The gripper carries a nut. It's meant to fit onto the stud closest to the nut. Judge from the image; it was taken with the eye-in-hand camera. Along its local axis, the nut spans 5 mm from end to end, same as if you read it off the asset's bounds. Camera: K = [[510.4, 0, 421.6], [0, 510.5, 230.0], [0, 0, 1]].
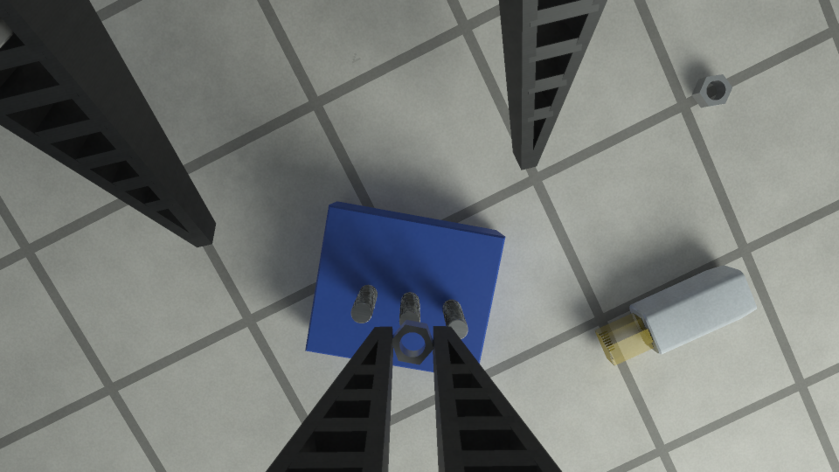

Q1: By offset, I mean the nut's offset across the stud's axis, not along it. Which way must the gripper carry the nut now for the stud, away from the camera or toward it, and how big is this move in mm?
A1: Toward the camera, 3 mm.

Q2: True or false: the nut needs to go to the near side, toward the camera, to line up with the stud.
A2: True

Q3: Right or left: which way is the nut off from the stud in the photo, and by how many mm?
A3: Right, 1 mm

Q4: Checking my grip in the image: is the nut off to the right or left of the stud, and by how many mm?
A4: Right, 1 mm
